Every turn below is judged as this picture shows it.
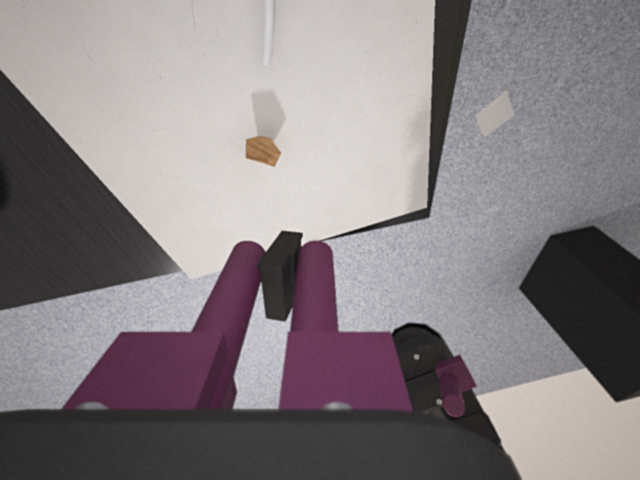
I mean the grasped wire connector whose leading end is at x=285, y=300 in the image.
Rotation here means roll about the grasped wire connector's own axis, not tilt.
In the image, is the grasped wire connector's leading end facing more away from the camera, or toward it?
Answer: away

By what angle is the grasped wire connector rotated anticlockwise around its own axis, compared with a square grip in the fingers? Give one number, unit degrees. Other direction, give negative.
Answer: -13
